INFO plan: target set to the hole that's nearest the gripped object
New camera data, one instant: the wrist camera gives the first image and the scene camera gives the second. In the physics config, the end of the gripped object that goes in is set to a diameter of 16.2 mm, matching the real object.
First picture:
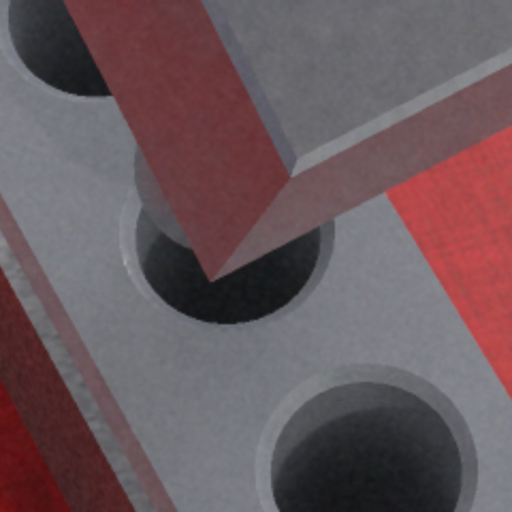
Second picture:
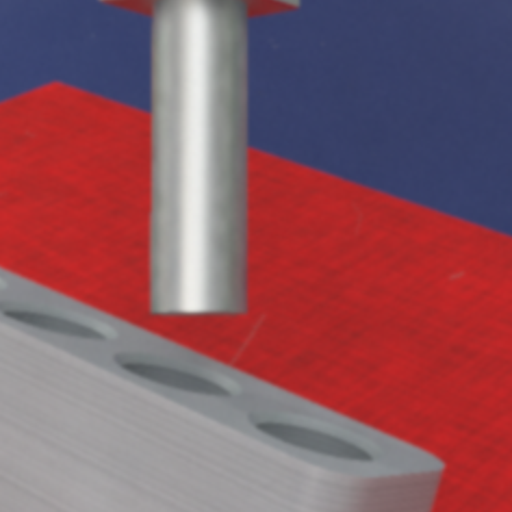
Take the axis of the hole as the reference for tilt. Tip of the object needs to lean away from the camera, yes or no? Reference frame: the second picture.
Yes
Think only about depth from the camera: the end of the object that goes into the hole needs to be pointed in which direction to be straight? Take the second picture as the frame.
Away from the camera
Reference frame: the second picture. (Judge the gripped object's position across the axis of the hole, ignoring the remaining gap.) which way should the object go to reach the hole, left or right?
left
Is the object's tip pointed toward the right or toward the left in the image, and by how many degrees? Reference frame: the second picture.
Toward the right, 15°
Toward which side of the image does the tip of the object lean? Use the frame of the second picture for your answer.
Right
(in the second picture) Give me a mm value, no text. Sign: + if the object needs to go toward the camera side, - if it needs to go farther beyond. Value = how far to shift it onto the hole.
-0.9
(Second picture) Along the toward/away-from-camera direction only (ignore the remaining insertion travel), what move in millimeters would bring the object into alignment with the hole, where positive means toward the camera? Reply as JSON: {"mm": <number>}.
{"mm": -0.9}
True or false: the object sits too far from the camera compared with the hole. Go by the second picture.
False
